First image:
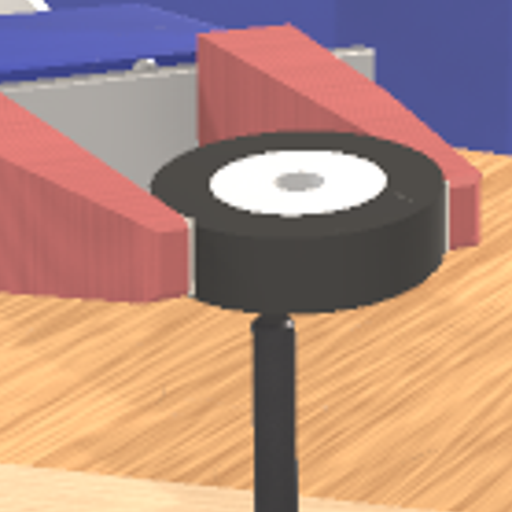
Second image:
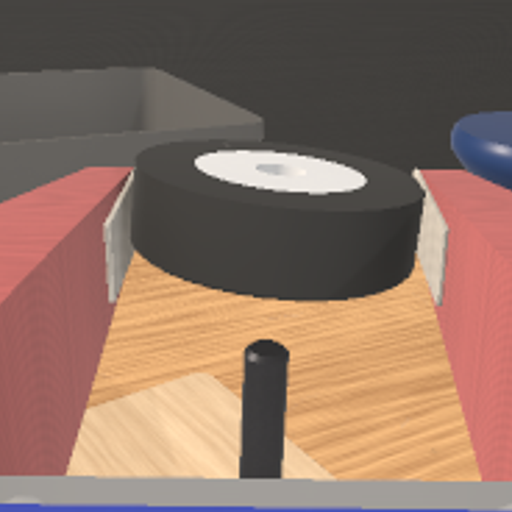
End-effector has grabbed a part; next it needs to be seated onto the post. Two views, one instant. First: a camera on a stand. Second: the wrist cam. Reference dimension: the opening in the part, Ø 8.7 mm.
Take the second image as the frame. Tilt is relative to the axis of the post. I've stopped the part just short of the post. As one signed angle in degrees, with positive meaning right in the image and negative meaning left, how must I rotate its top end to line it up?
-4°

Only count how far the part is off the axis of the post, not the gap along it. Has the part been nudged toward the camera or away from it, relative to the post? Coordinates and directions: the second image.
Away from it

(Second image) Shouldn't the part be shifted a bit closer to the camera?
Yes

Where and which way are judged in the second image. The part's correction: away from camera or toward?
Toward the camera.

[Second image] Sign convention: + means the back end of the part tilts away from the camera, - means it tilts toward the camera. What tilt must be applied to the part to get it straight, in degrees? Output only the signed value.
-4
